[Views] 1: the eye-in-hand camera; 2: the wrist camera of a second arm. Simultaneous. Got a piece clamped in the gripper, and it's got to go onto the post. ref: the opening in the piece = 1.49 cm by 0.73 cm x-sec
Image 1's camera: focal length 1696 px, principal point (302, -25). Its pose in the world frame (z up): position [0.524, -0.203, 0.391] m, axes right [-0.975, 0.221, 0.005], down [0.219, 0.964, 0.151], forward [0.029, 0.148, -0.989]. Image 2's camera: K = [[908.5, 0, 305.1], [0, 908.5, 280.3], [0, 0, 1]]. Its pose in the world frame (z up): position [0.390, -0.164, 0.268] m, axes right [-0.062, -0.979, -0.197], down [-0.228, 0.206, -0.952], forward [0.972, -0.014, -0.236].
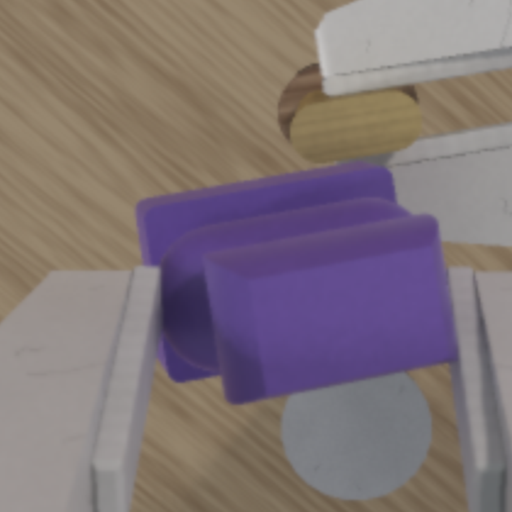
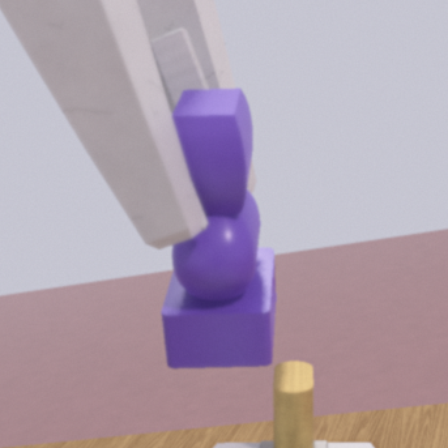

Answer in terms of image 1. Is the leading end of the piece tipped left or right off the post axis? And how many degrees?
11.6° left
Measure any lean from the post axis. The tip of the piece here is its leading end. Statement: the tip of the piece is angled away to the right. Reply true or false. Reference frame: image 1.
false
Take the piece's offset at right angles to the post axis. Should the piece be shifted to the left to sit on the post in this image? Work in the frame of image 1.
No
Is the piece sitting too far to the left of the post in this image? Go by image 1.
Yes
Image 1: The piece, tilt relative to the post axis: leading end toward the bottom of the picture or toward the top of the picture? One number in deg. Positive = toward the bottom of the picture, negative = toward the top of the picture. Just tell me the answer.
0.4
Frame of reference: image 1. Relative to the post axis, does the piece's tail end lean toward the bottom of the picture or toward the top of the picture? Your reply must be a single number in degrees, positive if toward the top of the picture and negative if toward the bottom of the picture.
0.4
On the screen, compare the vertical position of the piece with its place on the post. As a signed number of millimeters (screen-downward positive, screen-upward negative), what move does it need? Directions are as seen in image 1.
-13.3 mm
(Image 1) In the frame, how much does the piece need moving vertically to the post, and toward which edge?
13.3 mm, toward the top edge
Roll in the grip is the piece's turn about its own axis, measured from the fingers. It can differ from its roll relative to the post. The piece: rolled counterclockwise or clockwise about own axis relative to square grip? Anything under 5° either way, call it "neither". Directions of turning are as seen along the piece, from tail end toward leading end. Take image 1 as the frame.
counterclockwise
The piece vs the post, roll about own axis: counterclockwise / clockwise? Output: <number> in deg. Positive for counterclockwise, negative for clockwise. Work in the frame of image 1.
-0.2
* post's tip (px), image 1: (356, 127)
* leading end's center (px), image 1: (264, 261)
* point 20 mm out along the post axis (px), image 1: (360, 137)
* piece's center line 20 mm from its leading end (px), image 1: (302, 287)
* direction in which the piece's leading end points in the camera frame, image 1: [-0.19, 0.05, 0.98]
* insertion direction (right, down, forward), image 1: [0.01, 0.04, 1.00]
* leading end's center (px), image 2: (225, 330)
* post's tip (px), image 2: (293, 376)
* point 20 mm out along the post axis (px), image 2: (292, 253)
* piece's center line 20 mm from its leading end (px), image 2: (216, 221)
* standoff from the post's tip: 3.9 mm
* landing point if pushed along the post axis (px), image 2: (225, 352)
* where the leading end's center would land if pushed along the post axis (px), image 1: (266, 256)
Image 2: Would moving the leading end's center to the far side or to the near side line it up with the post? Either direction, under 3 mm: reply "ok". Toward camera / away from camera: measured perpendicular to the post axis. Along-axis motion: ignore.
near side
